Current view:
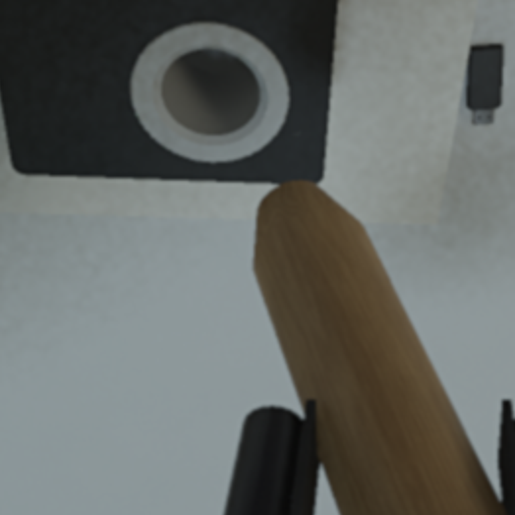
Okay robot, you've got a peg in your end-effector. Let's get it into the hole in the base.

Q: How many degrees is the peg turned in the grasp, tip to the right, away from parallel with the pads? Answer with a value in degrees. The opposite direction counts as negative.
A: -21
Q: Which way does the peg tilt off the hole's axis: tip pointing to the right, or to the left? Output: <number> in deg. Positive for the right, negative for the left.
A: -15
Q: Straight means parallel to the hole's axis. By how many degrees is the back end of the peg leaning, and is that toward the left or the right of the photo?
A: 15°, toward the right.
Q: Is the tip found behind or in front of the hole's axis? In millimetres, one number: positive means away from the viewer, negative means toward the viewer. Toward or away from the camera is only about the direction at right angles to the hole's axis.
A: -4.0
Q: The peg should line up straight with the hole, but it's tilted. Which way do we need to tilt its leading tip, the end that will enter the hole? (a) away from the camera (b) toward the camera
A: a
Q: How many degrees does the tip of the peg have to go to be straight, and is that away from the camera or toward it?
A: 6°, away from the camera
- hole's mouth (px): (210, 97)
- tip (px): (291, 208)
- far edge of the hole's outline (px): (210, 139)
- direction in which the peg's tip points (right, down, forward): [-0.36, -0.67, 0.65]
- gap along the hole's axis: 55.4 mm
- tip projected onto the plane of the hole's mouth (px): (287, 88)
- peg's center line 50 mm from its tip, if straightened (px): (297, 376)
